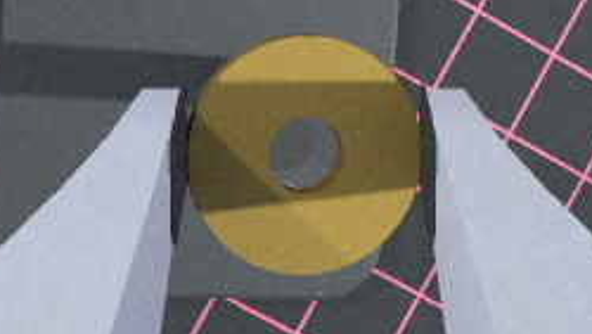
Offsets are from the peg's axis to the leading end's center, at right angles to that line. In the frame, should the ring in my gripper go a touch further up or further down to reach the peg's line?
down
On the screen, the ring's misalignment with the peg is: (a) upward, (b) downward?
(a) upward
